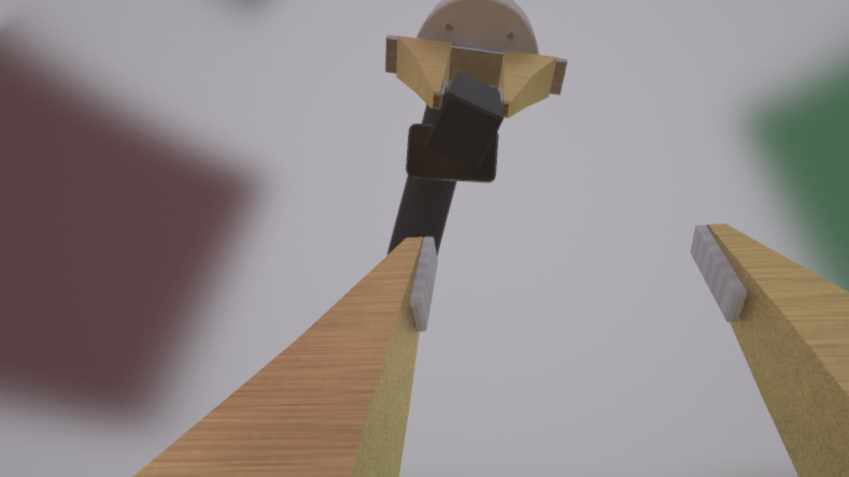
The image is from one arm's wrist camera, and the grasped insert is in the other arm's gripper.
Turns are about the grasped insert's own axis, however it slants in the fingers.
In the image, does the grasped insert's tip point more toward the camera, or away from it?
Toward
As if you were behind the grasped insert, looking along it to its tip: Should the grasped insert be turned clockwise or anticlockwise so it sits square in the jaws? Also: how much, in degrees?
18° clockwise
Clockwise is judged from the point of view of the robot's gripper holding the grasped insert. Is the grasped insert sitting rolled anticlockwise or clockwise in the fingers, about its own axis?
Anticlockwise
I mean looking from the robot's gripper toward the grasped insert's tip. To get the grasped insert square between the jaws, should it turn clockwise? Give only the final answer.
Yes
